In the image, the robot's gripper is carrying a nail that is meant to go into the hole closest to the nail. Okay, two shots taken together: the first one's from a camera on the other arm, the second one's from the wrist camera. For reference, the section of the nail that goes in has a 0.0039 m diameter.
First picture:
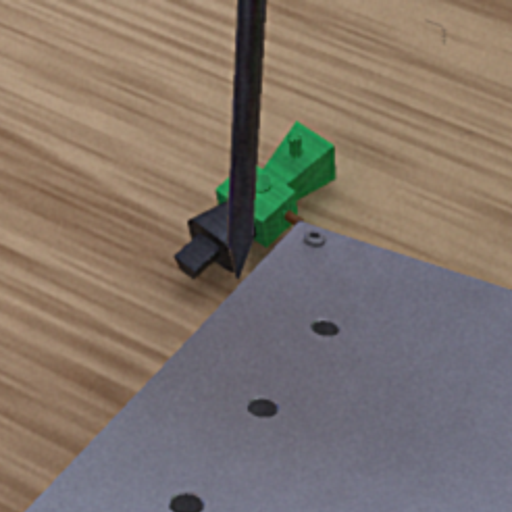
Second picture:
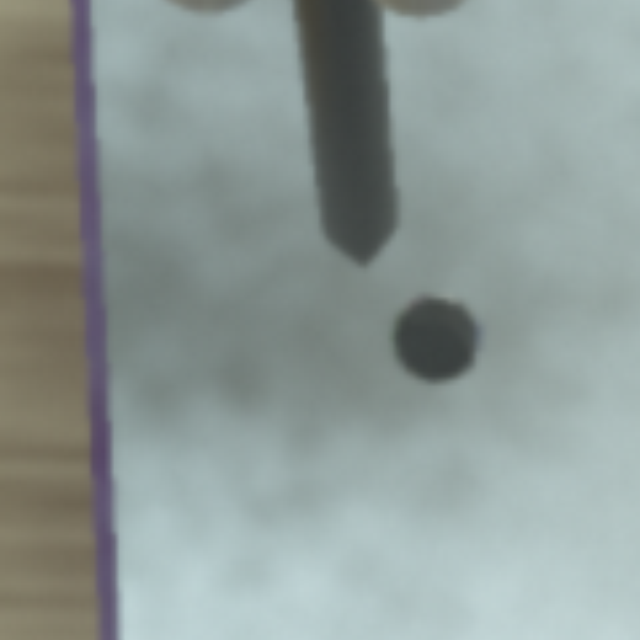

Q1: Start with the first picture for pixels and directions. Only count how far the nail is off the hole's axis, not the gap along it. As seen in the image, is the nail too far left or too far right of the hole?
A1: Too far left
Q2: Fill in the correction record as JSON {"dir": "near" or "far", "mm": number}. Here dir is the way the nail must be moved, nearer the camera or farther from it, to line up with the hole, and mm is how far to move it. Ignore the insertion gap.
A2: {"dir": "near", "mm": 1}
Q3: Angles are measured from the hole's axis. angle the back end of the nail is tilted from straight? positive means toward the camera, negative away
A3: -10°
